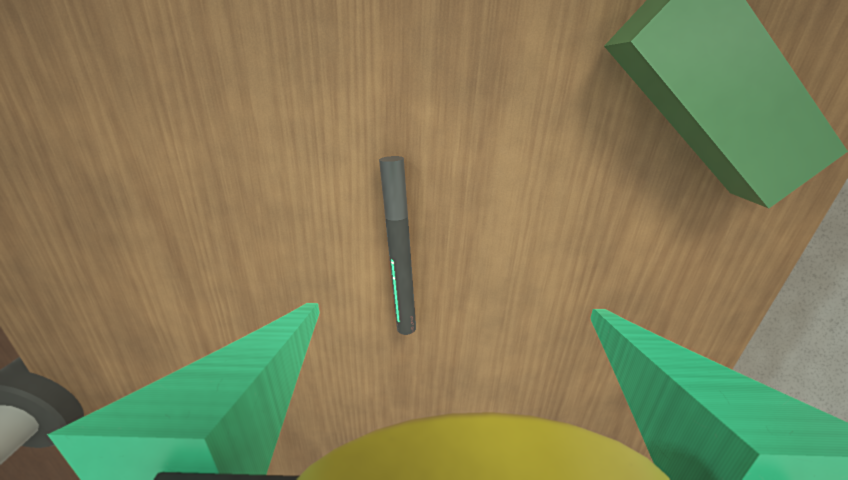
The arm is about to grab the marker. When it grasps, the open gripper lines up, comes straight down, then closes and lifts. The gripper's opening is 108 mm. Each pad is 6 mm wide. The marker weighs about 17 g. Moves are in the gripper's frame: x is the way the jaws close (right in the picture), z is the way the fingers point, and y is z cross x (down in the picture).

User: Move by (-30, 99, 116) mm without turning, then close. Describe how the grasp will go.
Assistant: It's held firmly, and lifts cleanly.

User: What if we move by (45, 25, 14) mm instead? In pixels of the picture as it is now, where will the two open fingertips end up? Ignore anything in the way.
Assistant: (430, 334) and (665, 339)

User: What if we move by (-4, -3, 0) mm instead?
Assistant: (308, 300) and (583, 306)

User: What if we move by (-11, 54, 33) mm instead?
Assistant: (328, 350) and (523, 355)

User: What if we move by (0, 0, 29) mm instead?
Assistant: (337, 270) and (565, 274)
